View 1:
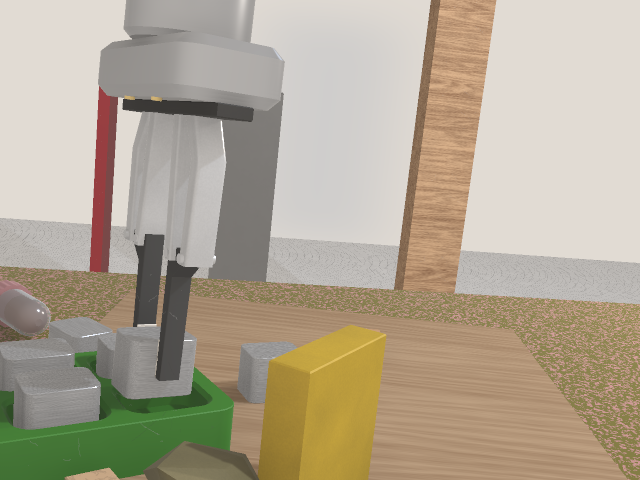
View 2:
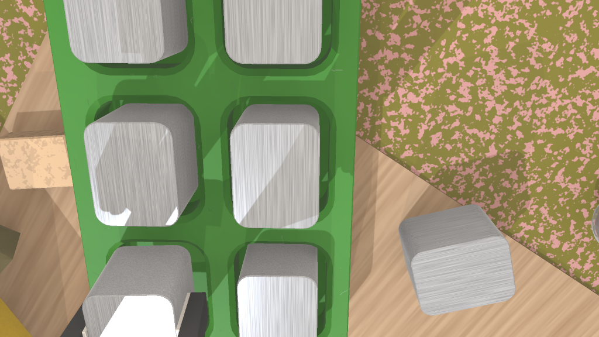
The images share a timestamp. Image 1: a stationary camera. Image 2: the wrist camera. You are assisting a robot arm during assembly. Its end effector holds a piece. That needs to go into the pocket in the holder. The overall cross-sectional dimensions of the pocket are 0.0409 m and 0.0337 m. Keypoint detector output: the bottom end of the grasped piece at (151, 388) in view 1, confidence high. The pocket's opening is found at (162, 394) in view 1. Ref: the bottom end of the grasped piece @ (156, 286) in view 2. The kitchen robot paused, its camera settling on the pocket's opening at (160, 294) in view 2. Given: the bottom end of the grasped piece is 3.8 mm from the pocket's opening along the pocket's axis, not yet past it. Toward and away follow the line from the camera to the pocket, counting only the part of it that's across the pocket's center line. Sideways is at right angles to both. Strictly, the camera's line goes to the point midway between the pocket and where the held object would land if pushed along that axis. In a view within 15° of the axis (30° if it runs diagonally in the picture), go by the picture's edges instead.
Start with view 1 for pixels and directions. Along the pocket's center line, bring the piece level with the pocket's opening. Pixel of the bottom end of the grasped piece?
(150, 395)

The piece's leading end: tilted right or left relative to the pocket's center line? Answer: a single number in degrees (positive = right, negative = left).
-2

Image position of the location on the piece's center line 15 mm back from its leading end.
(154, 359)

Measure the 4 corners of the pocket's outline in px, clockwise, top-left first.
(110, 386), (187, 377), (213, 402), (133, 413)

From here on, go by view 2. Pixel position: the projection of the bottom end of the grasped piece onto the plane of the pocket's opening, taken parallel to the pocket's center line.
(159, 280)

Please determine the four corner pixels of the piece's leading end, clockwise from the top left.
(110, 246), (189, 244), (198, 324), (125, 325)

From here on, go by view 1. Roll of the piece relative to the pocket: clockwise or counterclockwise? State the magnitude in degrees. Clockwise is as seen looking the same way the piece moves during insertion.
1° counterclockwise

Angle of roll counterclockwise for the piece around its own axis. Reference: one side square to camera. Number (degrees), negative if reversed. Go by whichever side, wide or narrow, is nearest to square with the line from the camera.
23

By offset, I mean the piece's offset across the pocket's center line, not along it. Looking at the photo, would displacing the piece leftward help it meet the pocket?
No

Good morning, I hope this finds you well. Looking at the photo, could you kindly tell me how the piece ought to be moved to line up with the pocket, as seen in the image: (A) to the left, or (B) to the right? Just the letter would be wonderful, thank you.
B

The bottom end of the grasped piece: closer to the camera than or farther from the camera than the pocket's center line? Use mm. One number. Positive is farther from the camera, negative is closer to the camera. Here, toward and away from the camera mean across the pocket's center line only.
-2

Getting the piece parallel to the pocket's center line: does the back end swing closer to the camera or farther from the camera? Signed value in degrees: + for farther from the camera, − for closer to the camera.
-4

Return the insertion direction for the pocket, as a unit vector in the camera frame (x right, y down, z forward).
[-0.11, 0.98, 0.19]

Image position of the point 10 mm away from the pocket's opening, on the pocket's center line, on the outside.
(163, 375)

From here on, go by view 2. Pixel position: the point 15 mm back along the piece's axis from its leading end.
(145, 314)

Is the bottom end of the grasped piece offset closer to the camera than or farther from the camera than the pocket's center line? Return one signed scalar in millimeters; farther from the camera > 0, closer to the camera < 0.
-5

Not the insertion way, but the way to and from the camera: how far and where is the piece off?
5 mm too close to the camera
